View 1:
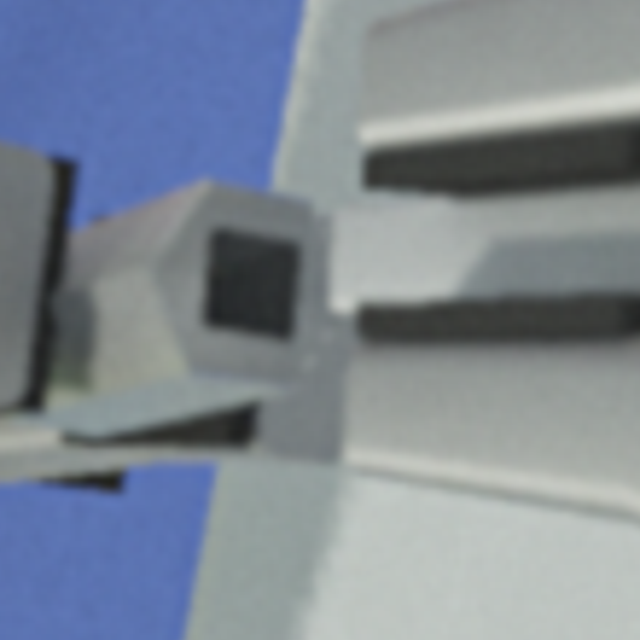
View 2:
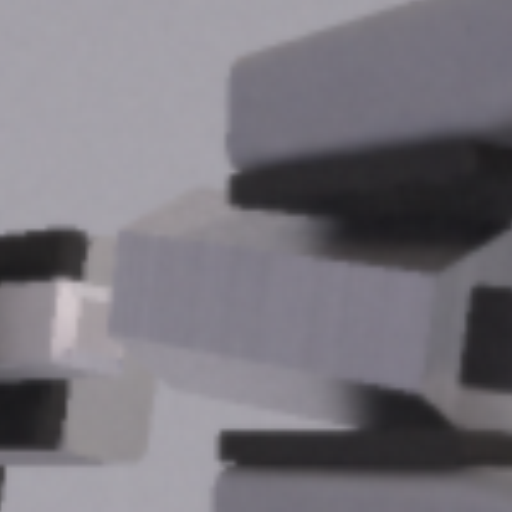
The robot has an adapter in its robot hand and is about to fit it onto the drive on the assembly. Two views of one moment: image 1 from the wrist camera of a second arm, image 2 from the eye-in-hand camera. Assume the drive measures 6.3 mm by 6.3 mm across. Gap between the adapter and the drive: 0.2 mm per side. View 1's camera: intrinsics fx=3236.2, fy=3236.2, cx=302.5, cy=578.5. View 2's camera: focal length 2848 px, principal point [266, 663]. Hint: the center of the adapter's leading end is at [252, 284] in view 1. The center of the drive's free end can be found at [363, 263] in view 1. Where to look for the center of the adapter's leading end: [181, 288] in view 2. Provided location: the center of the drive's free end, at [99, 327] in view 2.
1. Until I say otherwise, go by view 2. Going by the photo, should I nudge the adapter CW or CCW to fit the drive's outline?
Nudge it 6.2° CW.

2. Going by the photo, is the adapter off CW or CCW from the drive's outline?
It's off 6.2° CCW.

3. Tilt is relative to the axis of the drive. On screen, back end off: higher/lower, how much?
Lower, 8.5°

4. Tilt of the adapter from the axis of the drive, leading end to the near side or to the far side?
Near side

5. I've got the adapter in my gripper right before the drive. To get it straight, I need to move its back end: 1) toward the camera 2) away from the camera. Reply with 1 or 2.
1

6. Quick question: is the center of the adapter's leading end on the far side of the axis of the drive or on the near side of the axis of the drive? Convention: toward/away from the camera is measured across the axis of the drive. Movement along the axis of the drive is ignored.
Far side

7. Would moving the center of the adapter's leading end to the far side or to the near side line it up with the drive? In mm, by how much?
1.9 mm to the near side

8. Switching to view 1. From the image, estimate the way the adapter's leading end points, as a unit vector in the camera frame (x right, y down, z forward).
[0.43, -0.05, -0.90]

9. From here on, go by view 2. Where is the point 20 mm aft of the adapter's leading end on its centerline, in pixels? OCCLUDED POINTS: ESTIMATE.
[360, 317]

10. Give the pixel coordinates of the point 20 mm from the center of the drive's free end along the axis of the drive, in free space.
[250, 317]

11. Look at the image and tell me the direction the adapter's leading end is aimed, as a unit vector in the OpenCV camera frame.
[-0.62, -0.20, 0.76]

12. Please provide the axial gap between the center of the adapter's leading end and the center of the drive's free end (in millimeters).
8.6

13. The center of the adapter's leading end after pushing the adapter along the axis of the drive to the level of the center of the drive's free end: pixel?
[118, 293]

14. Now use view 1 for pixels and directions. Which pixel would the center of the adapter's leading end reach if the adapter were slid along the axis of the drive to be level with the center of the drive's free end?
[325, 280]

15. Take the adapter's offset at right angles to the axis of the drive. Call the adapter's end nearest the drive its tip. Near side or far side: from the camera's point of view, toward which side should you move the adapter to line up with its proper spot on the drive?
Far side

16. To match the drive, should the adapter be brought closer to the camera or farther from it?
Farther
